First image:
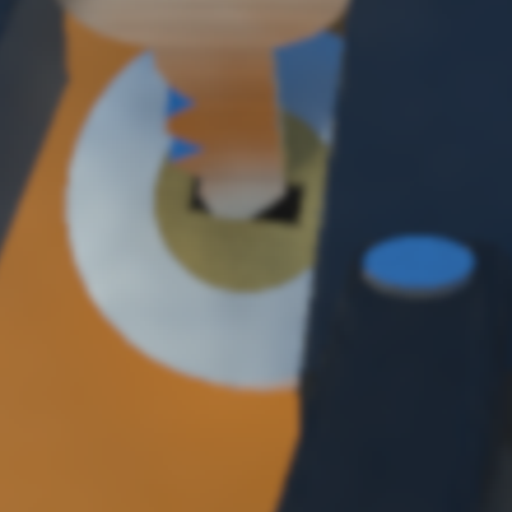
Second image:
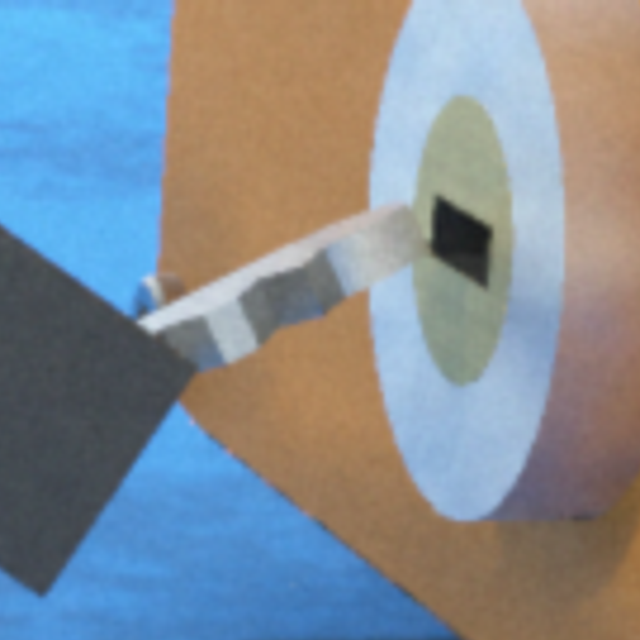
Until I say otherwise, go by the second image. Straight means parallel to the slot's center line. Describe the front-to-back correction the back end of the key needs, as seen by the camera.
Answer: Leaning toward the camera

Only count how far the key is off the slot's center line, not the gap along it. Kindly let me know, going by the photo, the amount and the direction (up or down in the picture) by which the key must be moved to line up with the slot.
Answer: Down, 0.7 mm

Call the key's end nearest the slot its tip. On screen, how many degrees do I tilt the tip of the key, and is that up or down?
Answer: 26.1°, down

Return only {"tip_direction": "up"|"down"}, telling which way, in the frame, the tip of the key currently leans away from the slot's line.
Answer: {"tip_direction": "up"}
